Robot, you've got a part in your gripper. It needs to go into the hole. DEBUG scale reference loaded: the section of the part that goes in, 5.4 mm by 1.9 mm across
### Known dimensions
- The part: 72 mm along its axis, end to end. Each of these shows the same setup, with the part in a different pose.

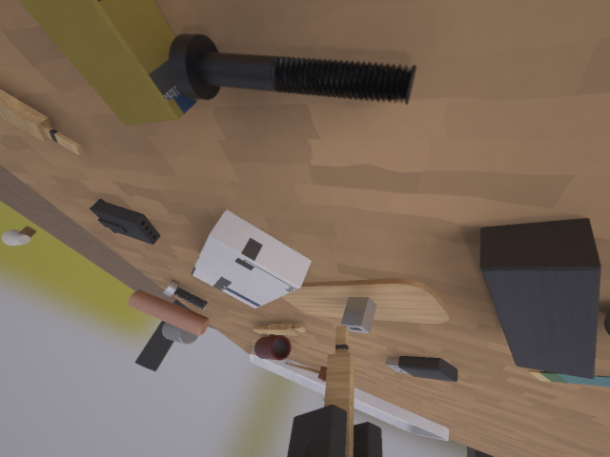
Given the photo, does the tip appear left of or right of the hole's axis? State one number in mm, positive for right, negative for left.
-5.3
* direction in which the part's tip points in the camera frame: [0.13, -0.70, 0.71]

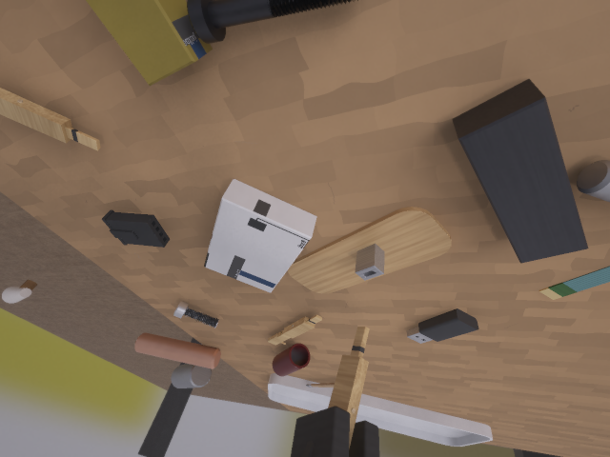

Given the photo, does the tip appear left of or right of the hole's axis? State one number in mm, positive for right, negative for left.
-1.2
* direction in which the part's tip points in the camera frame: [0.35, -0.77, 0.53]
